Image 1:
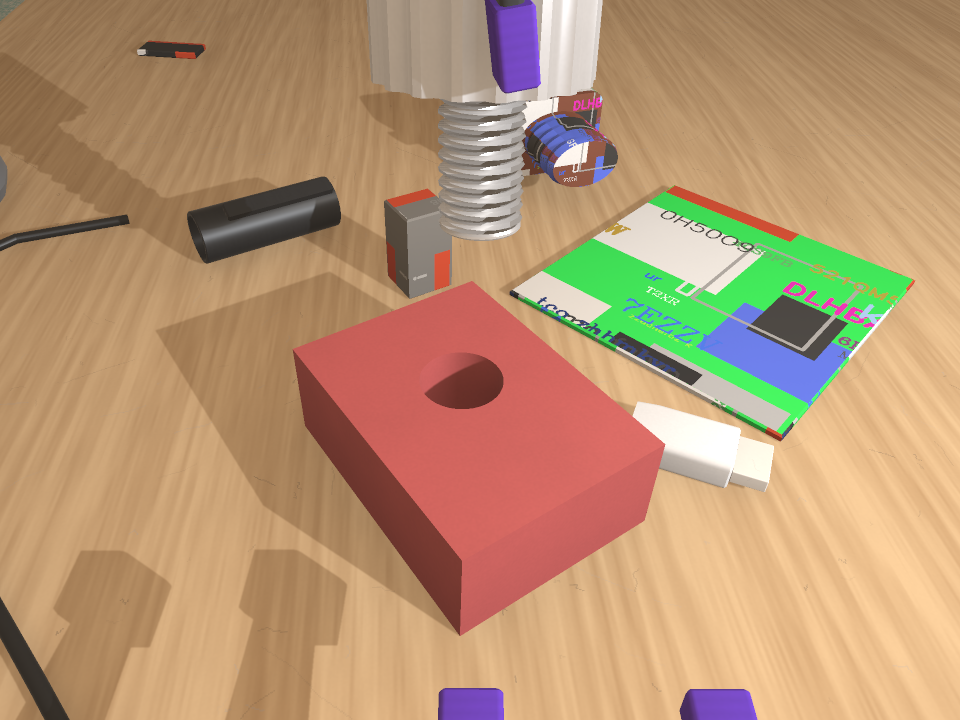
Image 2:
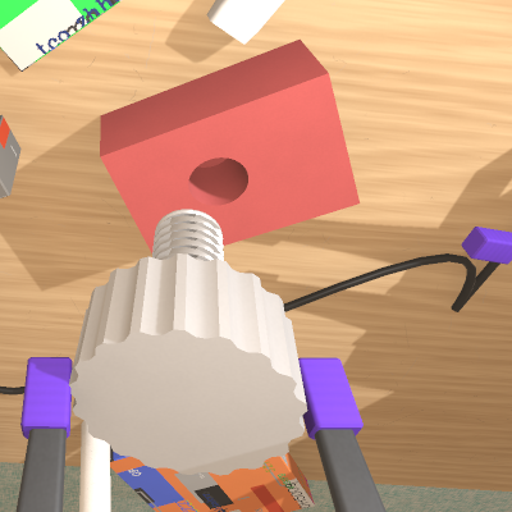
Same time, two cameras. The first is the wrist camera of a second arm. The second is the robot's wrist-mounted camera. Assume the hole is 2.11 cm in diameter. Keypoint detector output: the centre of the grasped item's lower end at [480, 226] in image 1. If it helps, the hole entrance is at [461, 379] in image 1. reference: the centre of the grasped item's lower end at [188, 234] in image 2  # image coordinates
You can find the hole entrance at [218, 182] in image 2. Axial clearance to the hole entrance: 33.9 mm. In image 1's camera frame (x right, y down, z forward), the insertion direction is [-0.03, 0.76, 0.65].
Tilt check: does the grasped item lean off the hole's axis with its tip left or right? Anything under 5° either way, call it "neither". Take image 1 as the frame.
neither
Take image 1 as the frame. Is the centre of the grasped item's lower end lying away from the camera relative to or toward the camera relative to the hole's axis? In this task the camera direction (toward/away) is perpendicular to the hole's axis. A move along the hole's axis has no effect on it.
Away
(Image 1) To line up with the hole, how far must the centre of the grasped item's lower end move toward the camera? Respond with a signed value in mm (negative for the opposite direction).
16.9
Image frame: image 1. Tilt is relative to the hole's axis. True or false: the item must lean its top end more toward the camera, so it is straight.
True
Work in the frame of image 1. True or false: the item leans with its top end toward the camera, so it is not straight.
False
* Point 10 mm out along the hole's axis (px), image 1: [462, 348]
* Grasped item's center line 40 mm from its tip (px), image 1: [483, 46]
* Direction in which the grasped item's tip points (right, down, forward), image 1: [-0.01, 0.85, 0.52]
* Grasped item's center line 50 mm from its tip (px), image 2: [183, 392]
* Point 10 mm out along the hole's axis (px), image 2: [224, 200]
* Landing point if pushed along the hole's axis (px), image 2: [174, 166]
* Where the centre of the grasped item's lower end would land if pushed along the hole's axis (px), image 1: [475, 337]
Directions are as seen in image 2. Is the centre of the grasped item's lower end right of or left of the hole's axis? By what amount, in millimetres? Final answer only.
Left, 13.2 mm
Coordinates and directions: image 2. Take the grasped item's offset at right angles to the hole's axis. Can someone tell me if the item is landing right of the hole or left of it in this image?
It's landing left of it.
